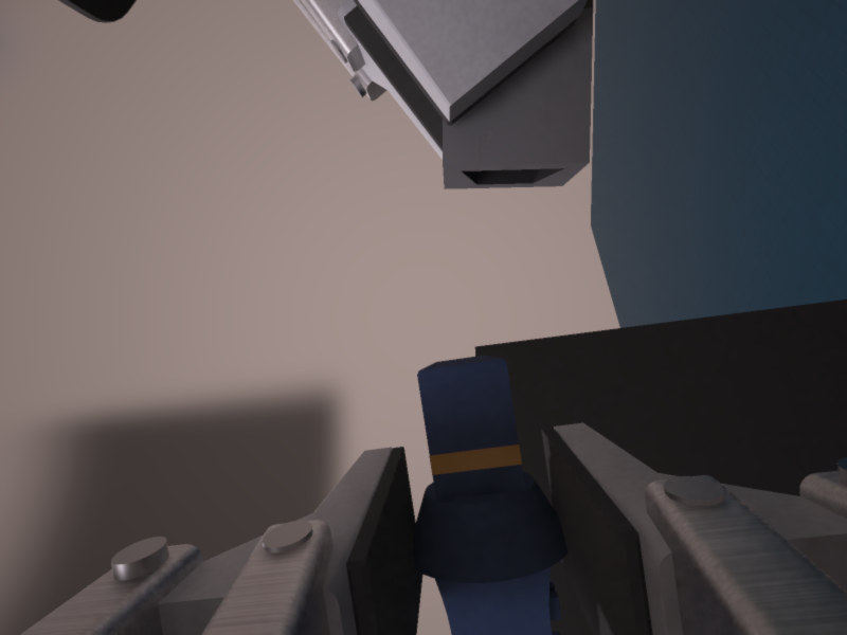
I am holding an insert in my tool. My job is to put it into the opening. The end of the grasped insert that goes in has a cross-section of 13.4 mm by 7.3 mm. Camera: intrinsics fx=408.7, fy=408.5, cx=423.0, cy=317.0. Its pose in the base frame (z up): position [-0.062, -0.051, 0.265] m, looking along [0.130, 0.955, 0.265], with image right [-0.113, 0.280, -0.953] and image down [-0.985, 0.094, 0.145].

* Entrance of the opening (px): [508, 177]
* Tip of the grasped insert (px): [460, 361]
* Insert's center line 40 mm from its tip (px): [497, 607]
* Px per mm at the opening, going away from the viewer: 1.6
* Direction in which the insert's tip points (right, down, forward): [-0.15, -0.99, -0.03]
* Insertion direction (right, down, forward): [-0.01, -1.00, -0.08]
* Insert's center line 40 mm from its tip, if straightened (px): [460, 600]

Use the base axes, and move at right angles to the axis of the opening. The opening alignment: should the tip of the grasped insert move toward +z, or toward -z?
-z

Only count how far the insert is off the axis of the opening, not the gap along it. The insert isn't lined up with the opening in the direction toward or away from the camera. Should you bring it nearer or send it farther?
Farther

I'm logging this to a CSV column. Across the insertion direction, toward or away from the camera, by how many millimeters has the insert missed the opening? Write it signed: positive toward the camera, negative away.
5.1

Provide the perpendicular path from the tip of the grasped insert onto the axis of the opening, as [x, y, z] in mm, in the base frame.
[0.0, 6.0, -6.8]

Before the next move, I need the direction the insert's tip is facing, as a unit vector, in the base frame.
[0.99, -0.16, -0.01]

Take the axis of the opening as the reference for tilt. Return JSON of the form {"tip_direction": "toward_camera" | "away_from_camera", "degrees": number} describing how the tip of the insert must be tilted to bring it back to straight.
{"tip_direction": "toward_camera", "degrees": 2}

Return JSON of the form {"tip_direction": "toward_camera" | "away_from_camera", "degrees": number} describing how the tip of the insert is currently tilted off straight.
{"tip_direction": "away_from_camera", "degrees": 2}

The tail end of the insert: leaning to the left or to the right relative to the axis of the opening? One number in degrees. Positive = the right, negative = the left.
8

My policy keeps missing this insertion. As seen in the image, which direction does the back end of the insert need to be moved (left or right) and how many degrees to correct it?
Left, 8 degrees
